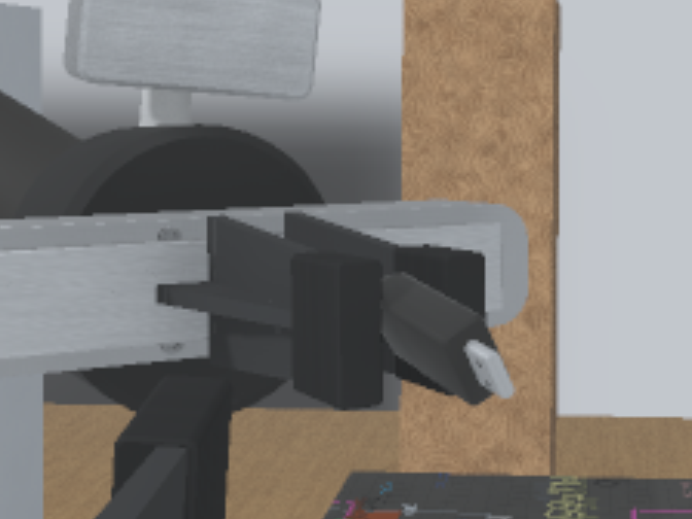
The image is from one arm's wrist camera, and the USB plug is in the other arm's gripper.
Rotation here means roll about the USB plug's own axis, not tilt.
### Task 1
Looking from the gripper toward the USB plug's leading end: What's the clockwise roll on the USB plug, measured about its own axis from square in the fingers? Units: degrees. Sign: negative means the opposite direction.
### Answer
29
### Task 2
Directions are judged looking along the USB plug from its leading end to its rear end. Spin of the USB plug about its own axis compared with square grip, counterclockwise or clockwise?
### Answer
counterclockwise
